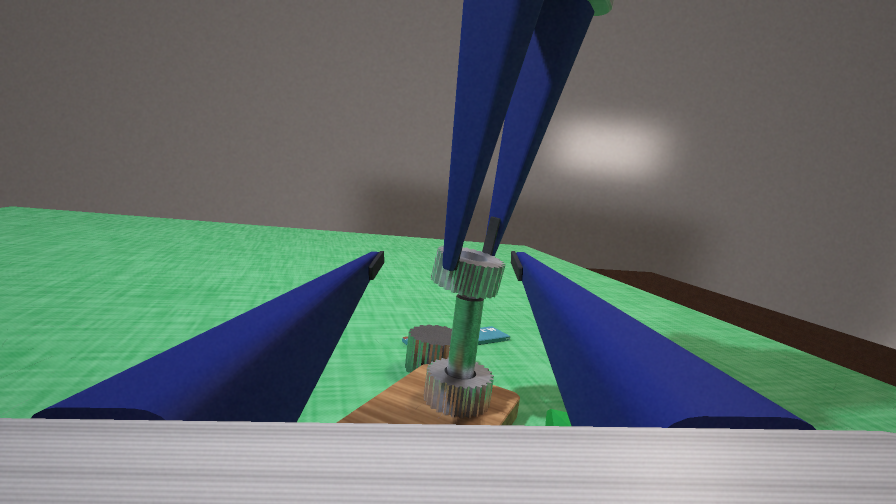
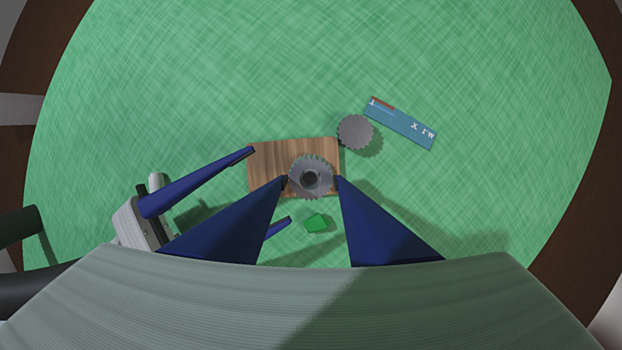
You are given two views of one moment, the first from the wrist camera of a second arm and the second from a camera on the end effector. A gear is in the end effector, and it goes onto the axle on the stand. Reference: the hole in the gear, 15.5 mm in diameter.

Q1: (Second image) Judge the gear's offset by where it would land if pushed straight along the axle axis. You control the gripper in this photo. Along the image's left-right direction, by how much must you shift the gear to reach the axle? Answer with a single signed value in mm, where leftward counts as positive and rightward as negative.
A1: +1 mm
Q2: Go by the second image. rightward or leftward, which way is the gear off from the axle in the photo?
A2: rightward
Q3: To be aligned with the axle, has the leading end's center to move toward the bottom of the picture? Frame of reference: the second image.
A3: Yes
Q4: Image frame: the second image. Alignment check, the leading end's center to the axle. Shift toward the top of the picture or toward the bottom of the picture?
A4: Down
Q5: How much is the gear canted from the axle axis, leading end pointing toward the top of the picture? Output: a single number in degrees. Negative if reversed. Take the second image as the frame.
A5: 8
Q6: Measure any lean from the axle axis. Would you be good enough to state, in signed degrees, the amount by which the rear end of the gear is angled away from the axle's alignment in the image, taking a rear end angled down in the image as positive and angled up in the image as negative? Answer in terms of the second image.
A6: +8°
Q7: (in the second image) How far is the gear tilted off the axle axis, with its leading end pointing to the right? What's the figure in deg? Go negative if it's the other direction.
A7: 0
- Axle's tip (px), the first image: [470, 295]
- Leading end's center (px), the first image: [464, 285]
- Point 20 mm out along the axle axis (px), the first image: [476, 253]
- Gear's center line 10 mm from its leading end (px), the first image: [469, 265]
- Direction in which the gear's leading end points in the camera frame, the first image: [-0.23, 0.95, 0.22]
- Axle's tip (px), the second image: [309, 179]
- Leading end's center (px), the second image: [311, 174]
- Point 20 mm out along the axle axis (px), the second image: [308, 183]
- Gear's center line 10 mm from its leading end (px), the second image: [310, 177]
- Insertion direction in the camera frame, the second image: [0.04, -0.14, 0.99]
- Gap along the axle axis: 0.4 cm
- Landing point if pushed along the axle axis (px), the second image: [311, 173]
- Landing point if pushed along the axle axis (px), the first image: [463, 292]
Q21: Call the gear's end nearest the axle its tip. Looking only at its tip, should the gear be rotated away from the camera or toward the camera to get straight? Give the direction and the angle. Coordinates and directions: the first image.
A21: Toward the camera, 3°
